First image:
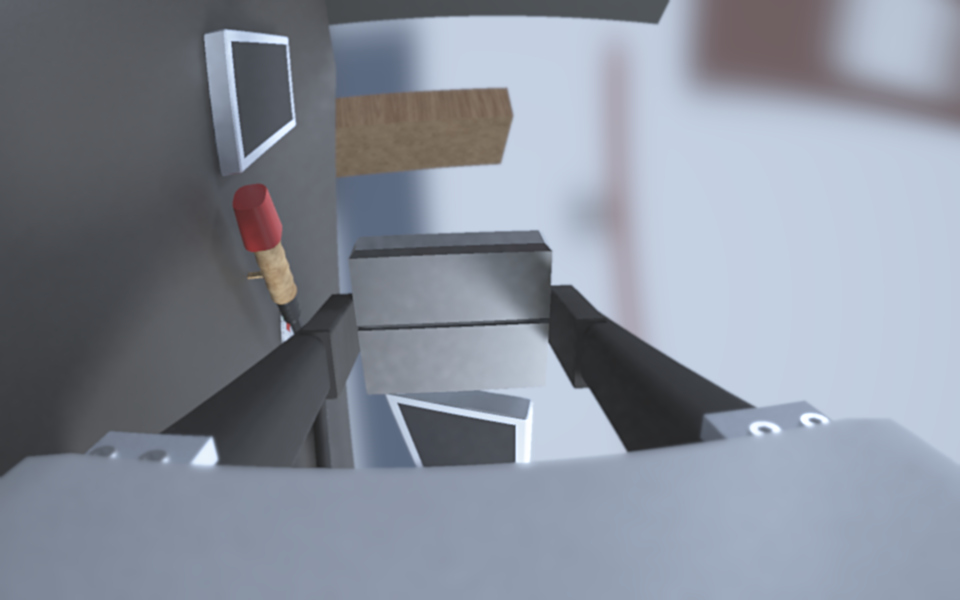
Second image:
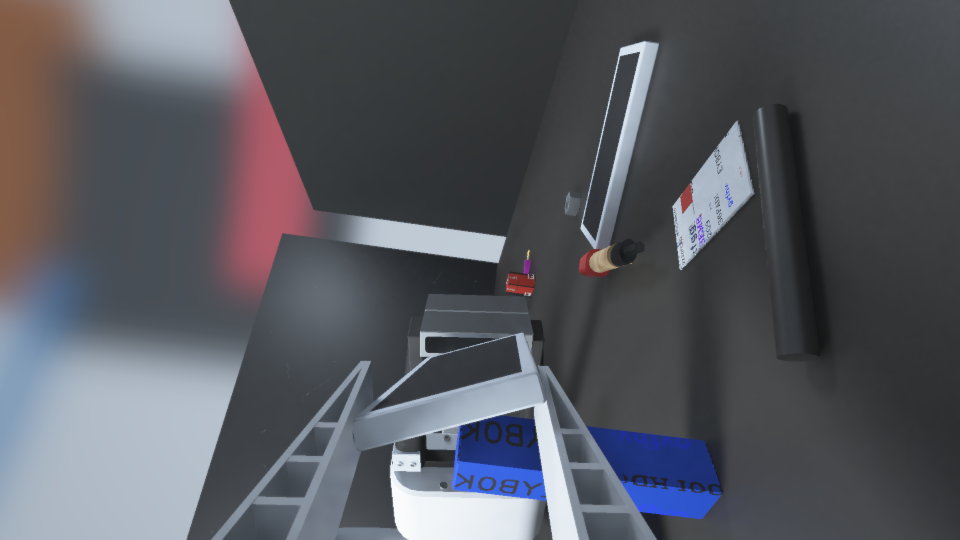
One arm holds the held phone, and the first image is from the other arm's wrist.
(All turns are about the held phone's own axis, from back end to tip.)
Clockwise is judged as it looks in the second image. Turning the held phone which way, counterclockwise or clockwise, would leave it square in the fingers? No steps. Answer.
clockwise

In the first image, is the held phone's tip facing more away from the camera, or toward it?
toward

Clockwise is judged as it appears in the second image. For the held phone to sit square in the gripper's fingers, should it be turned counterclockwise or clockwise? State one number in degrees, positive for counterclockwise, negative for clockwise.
-17

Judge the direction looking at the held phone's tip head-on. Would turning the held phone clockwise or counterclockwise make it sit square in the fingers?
counterclockwise
